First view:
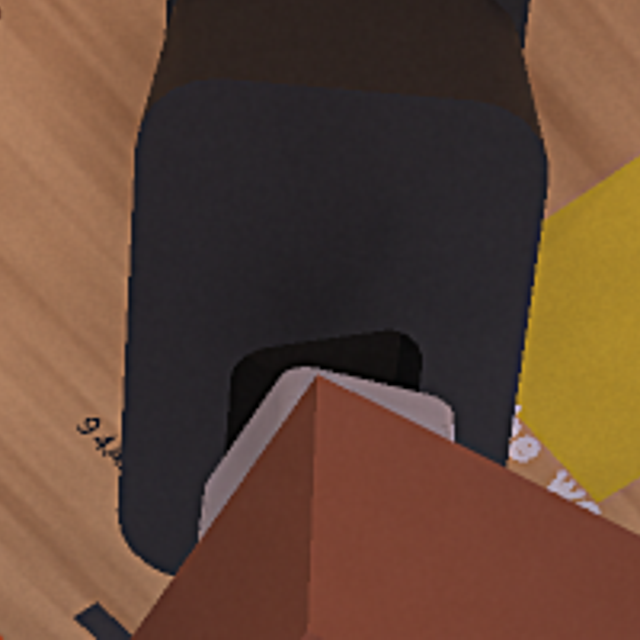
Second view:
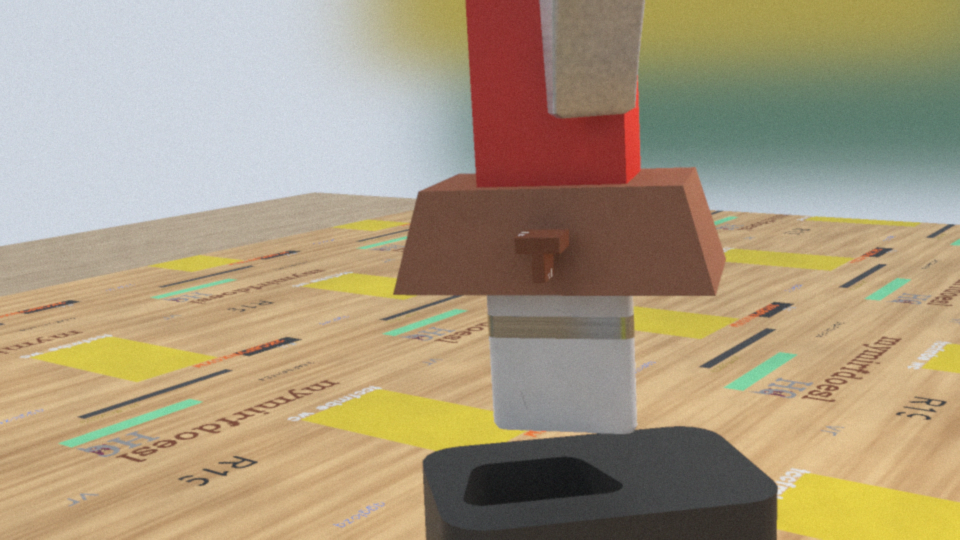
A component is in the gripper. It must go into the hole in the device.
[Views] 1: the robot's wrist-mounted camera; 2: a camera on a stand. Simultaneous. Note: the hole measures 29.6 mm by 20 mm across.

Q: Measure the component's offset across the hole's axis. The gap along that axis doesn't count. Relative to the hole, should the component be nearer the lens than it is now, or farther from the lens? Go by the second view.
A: Nearer

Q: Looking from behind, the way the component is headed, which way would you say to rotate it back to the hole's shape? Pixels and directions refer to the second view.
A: Counterclockwise.

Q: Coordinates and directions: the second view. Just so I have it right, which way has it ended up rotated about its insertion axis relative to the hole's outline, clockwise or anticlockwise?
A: Clockwise

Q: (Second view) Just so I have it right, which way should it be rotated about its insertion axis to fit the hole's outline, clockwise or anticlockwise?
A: Anticlockwise

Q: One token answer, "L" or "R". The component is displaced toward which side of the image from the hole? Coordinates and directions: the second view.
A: R

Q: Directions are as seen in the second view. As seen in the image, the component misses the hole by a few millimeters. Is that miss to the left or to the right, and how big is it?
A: To the right, 6.9 mm

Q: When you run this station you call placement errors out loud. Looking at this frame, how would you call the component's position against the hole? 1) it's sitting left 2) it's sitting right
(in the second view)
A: 2
